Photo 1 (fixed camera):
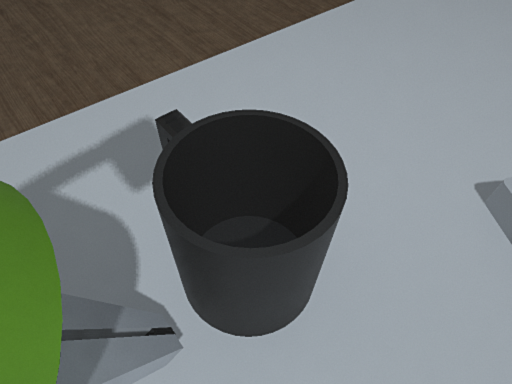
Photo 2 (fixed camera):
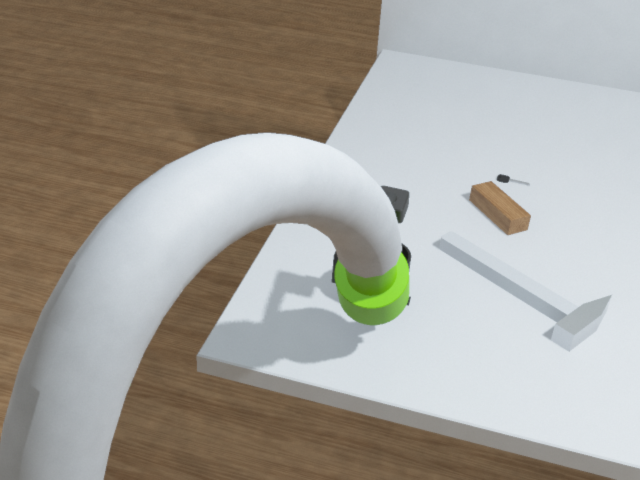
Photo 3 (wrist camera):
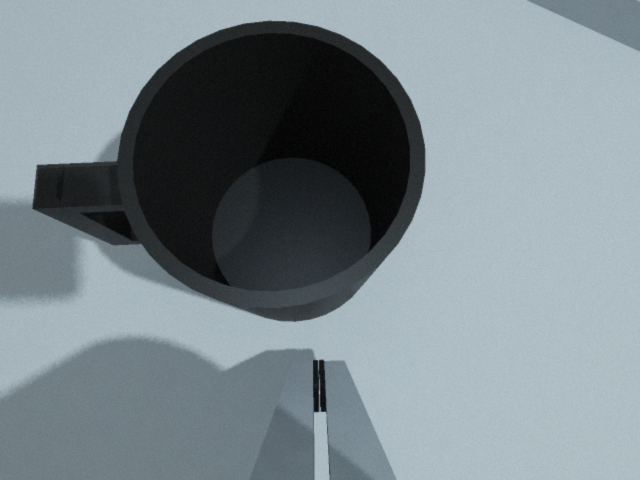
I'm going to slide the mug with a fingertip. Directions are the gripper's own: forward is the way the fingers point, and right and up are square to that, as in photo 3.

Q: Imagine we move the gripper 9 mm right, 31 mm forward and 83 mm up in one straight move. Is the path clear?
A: No

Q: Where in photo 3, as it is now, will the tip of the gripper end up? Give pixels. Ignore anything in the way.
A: (336, 119)
